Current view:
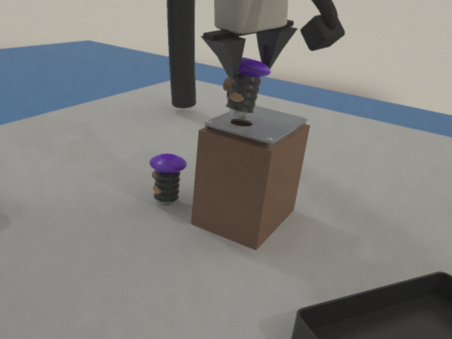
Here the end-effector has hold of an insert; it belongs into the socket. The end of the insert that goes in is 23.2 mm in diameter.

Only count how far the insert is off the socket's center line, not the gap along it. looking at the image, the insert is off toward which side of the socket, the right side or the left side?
the left side
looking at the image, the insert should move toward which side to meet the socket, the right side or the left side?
the right side
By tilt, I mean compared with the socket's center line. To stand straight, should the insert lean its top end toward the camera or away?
toward
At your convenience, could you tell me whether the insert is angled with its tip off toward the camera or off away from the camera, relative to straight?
Toward
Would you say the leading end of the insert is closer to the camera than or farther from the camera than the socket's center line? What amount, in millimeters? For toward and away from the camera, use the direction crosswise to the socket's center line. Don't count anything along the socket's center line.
Unclear from this view: probably between 0.0 mm and 16.0 mm farther. I'd look again from closer, or from another side.
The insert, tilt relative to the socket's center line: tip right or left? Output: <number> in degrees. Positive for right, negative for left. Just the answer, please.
-7
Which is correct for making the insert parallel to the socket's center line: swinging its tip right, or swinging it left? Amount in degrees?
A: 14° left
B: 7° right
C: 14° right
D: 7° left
B
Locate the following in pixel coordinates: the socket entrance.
[241, 122]
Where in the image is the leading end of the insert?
[237, 116]
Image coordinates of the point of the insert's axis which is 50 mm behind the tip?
[248, 73]
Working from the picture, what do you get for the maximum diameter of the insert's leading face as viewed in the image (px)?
16 px
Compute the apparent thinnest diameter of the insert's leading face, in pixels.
3 px
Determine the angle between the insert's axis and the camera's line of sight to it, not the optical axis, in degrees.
81°
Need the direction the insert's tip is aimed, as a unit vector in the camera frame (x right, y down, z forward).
[-0.23, 0.93, 0.28]
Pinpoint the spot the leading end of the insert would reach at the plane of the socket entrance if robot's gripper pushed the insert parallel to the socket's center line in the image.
[237, 120]
